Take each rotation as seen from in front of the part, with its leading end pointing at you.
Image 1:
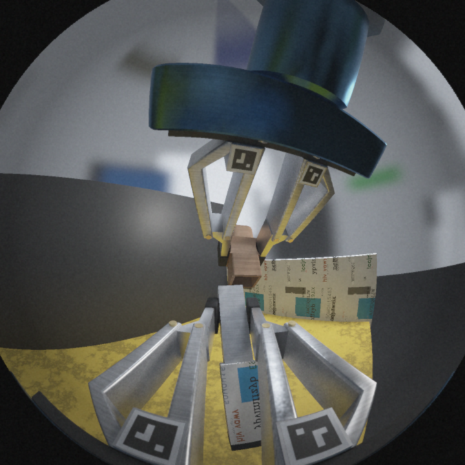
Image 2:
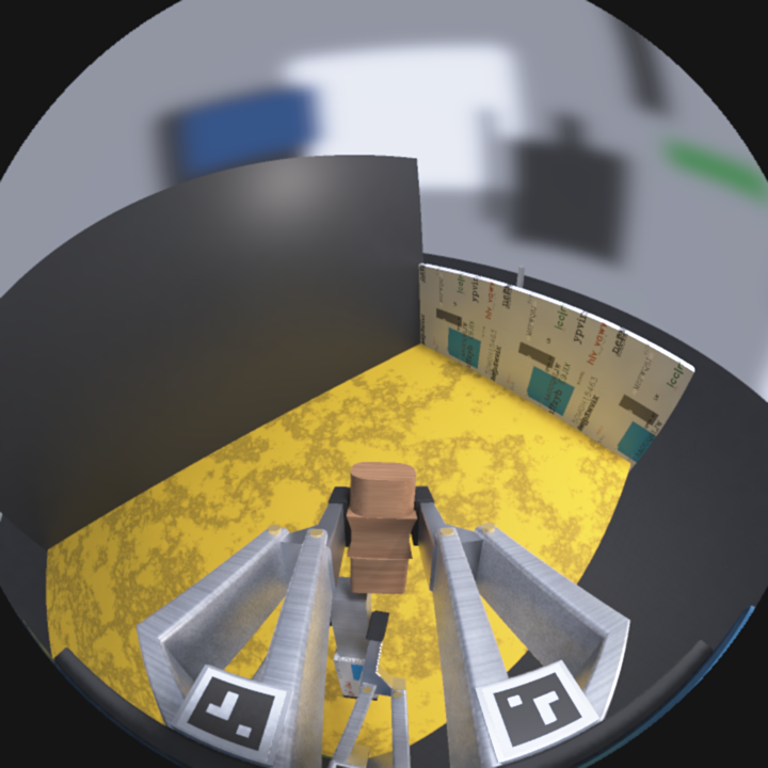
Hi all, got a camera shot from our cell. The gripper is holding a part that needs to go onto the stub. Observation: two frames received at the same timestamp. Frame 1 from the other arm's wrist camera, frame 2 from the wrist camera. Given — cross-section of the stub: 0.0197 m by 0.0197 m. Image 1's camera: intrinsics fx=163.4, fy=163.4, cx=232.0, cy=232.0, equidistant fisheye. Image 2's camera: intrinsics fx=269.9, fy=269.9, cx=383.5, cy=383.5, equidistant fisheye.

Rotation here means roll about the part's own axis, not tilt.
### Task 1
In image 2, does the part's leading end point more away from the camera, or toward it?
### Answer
Away
